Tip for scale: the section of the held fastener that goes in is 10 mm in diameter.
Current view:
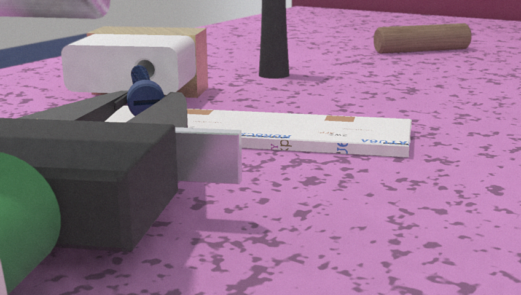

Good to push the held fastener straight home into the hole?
No. Swing the held fastener's back end 22° left, pivoting on its leading end. Then push it straight in.
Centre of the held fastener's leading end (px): [139, 73]
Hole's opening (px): [144, 69]
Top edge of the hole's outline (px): [144, 60]
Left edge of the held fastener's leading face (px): [130, 73]
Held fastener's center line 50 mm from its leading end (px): [144, 94]
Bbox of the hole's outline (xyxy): [135, 60, 154, 79]
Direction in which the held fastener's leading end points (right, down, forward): [-0.21, -0.31, 0.93]
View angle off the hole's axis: 22°
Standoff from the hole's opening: 10.3 mm
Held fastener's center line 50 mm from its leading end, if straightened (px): [108, 93]
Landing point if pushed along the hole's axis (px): [144, 69]
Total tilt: 22°
